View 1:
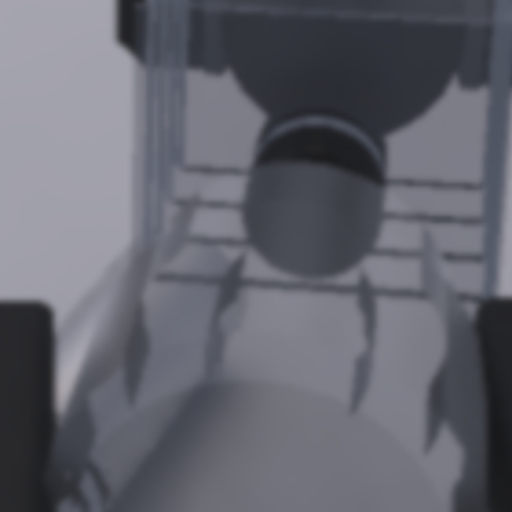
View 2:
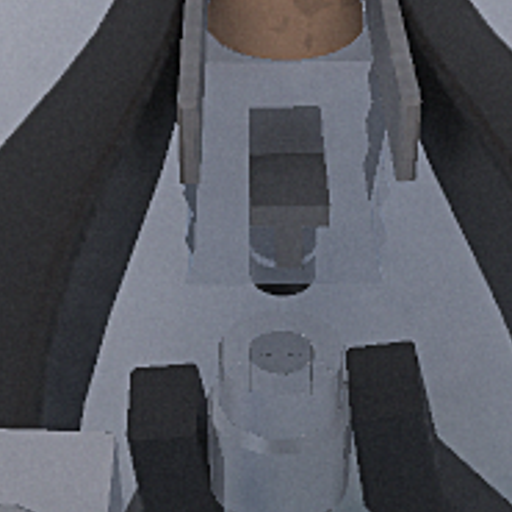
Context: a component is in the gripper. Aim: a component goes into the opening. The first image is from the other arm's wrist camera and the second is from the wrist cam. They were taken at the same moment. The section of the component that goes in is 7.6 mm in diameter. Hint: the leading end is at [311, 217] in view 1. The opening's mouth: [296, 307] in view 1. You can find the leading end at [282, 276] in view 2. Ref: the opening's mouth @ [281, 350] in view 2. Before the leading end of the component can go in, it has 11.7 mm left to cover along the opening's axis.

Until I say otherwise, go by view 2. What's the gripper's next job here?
It's lined up and straight, so push it straight in.
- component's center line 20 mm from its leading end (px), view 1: [331, 93]
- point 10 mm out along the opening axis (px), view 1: [309, 229]
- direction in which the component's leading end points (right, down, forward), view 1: [-0.14, 0.36, -0.92]
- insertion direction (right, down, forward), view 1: [-0.14, 0.36, -0.92]
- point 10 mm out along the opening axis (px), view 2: [282, 287]
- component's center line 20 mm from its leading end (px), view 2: [284, 129]
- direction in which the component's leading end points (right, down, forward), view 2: [0.01, 0.91, 0.41]
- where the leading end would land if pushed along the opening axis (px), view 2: [281, 350]
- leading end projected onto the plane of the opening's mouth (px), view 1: [296, 307]
